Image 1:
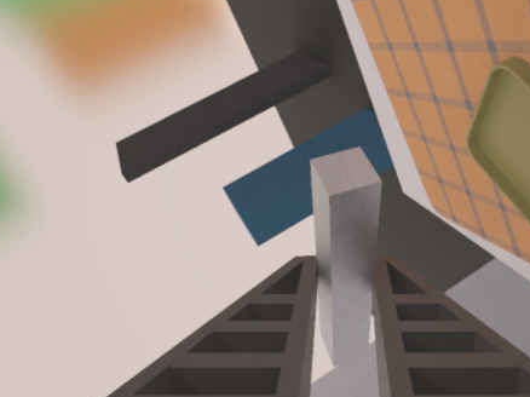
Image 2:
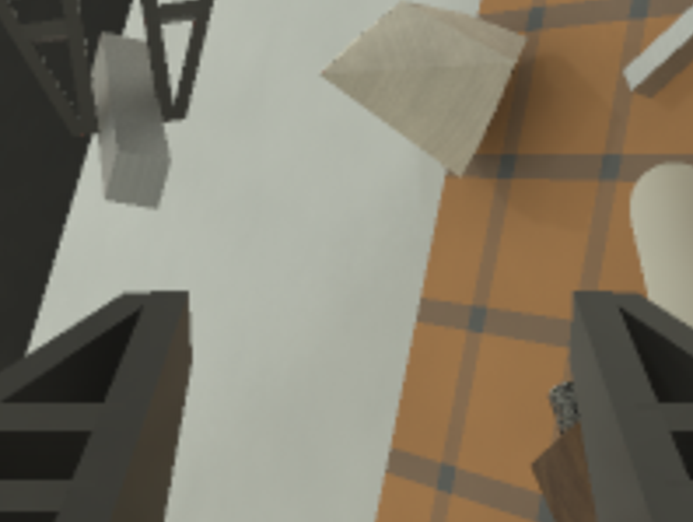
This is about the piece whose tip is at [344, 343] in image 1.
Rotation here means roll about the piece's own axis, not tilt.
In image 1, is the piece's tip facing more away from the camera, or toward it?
away
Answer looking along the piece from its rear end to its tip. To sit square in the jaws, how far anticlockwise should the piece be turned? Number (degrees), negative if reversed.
-22
